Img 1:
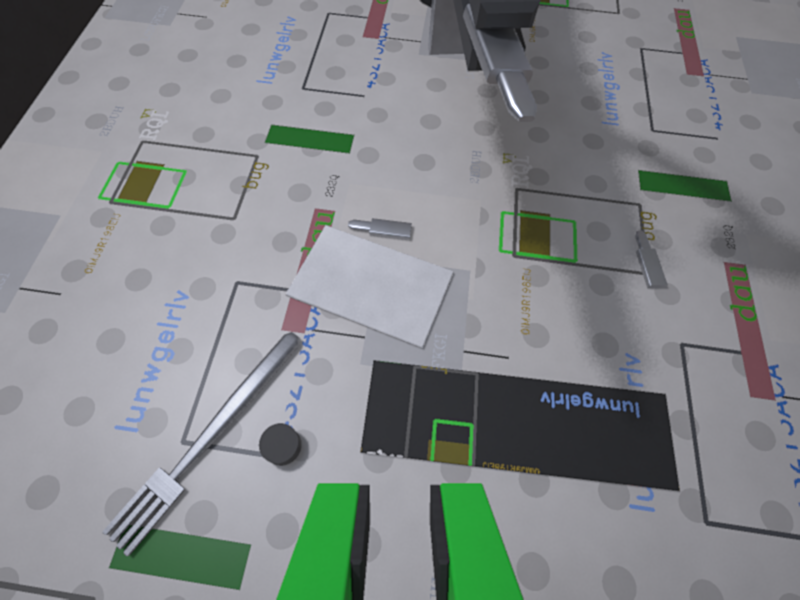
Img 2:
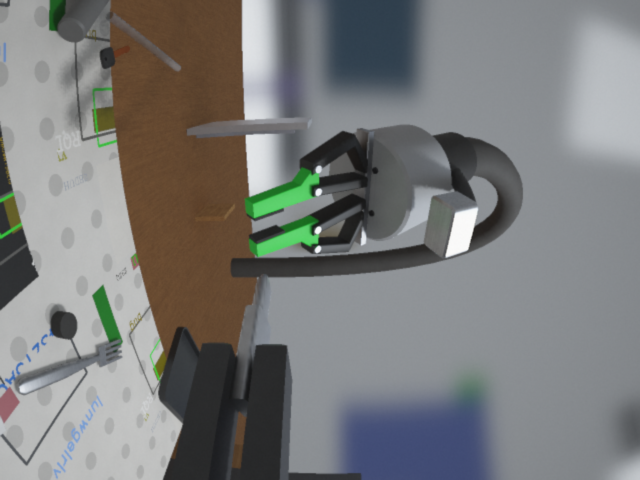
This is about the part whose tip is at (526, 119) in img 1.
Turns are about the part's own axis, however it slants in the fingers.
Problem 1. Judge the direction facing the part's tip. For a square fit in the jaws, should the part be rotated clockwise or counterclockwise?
Counterclockwise

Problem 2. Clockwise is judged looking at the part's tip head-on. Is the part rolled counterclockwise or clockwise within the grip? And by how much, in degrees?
Clockwise, 9 deg

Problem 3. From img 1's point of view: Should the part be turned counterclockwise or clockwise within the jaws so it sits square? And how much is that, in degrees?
Counterclockwise, 9 deg
